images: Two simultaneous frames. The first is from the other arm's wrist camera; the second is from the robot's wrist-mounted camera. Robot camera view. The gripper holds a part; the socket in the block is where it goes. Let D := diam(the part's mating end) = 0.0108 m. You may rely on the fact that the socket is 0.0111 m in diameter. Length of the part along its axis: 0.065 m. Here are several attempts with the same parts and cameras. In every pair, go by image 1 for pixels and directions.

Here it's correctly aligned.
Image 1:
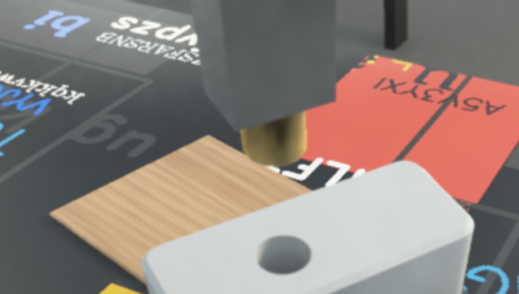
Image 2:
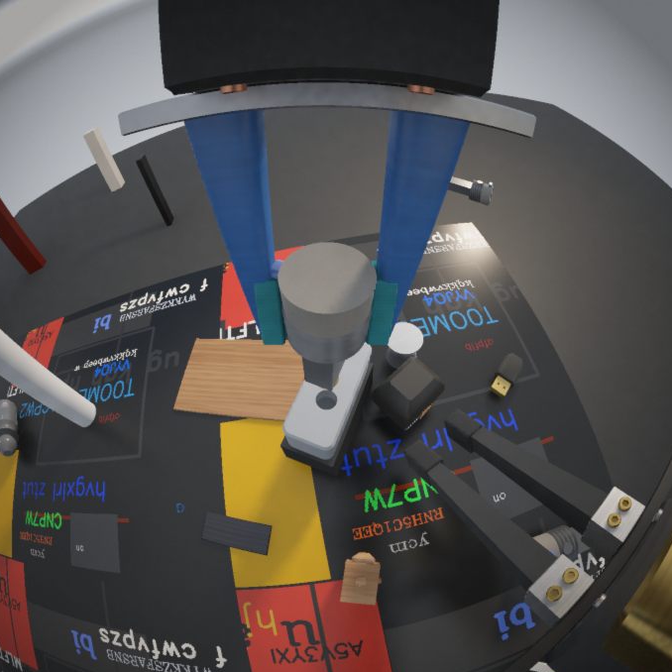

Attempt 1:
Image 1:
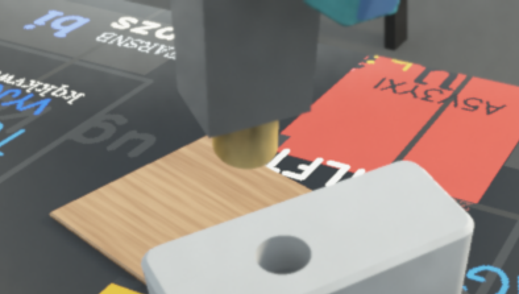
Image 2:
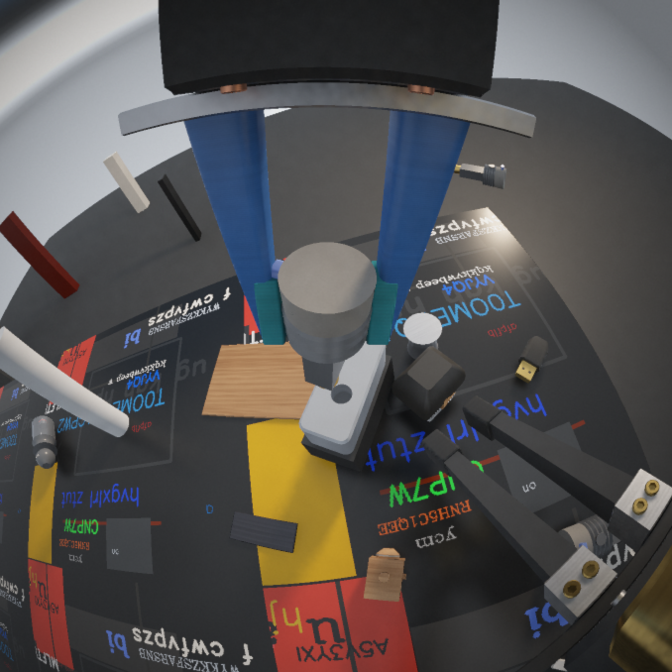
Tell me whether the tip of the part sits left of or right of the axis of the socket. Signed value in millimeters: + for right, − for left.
-5
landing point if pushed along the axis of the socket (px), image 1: x=257, y=253
